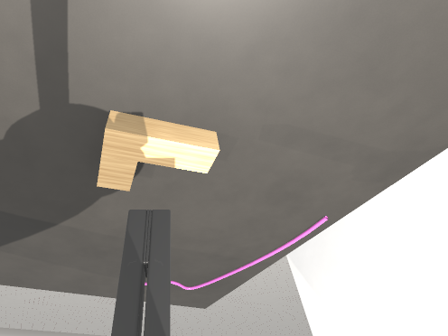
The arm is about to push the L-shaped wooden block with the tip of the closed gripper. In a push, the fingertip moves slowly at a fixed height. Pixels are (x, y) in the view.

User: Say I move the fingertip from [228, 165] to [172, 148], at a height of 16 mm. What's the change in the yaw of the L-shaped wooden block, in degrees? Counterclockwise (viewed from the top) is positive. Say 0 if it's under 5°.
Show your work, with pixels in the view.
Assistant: In the view, it goes mostly left.
The center of mass is at [146, 150]. Projected to the push's height, it's at [146, 155].
The push's line passes above the center of mass.
Pushing left, above the center of mass, turns it counterclockwise.
Answer: 17
